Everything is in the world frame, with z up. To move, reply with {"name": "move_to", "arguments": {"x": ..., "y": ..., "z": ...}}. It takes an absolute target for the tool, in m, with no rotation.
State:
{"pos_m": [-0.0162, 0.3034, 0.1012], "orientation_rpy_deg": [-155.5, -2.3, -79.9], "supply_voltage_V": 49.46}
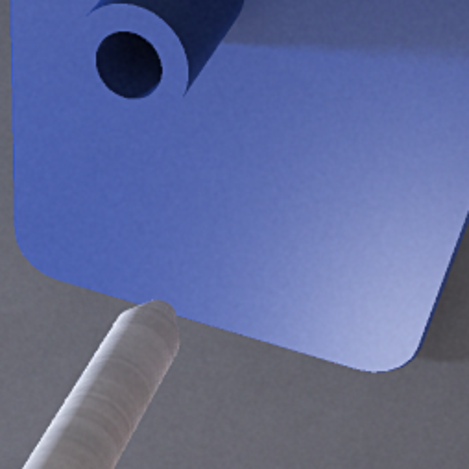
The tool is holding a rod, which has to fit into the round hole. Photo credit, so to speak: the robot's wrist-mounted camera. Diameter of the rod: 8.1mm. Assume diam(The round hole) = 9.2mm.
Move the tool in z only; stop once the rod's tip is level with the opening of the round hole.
{"name": "move_to", "arguments": {"x": -0.0162, "y": 0.3034, "z": 0.0747}}

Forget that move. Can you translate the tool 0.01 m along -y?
{"name": "move_to", "arguments": {"x": -0.0162, "y": 0.2934, "z": 0.1012}}
